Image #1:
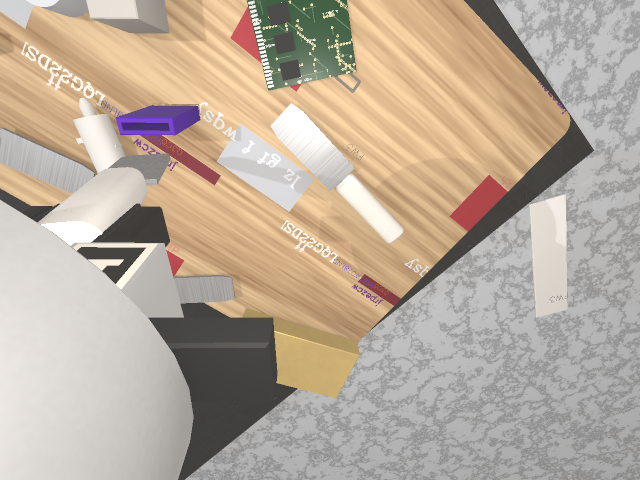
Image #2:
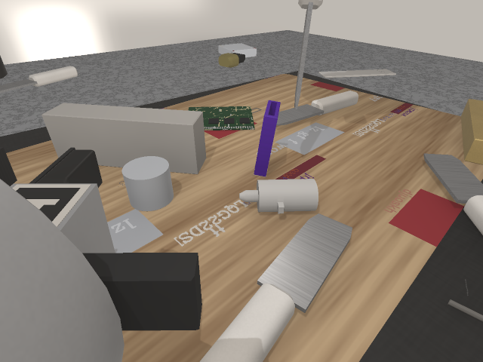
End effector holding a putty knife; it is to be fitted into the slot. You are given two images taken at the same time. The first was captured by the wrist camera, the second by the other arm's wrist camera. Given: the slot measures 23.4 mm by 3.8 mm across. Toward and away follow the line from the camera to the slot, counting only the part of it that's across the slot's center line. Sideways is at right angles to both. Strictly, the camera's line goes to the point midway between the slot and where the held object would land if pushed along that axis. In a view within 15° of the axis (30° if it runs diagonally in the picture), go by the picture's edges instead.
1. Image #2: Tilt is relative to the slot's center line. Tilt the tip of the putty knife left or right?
Left
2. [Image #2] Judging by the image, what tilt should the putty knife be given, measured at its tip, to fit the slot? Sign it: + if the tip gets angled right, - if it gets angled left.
-5°
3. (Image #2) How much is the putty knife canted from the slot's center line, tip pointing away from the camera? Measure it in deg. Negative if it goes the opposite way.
-16
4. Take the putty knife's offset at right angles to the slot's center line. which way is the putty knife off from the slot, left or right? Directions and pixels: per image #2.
right
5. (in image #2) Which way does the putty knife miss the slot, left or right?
right
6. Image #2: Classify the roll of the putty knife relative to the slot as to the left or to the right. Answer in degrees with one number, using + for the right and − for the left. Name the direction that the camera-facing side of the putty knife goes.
0
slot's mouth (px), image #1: [145, 126]
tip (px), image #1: [148, 155]
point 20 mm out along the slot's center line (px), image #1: [125, 135]
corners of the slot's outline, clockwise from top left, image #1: [120, 122], [168, 122], [170, 130], [123, 130]
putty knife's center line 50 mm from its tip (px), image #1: [127, 180]
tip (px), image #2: [295, 107]
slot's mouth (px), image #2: [272, 108]
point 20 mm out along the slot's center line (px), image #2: [278, 76]
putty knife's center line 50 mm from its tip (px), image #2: [308, 17]
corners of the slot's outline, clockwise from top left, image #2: [271, 101], [277, 102], [274, 115], [268, 114]
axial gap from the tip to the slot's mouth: 3 mm
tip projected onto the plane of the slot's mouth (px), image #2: [294, 112]
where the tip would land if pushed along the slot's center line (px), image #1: [151, 153]
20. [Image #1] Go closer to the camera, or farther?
Closer.
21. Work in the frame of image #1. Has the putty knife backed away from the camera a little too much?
Yes
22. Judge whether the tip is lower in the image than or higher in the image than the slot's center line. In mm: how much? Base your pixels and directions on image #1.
lower, 12 mm
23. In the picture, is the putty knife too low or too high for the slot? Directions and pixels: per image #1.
It's too low in the picture.
